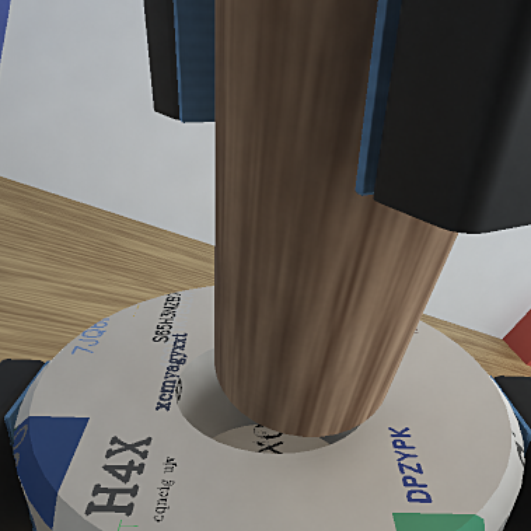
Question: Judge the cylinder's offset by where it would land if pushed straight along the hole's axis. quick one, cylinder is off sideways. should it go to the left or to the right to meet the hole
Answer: to the left
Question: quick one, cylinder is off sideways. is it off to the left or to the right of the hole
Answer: to the right
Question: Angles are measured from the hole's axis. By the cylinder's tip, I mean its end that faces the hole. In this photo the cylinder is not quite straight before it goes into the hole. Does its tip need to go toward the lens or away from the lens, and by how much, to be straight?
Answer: Toward the lens, 18°
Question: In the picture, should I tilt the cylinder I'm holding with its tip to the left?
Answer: No
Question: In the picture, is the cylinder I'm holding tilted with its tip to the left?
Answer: Yes
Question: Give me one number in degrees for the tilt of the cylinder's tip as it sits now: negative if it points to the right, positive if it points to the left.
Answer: +4°
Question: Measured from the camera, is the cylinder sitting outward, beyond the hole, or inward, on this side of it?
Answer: Inward
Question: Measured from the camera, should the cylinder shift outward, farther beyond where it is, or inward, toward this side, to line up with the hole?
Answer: Outward
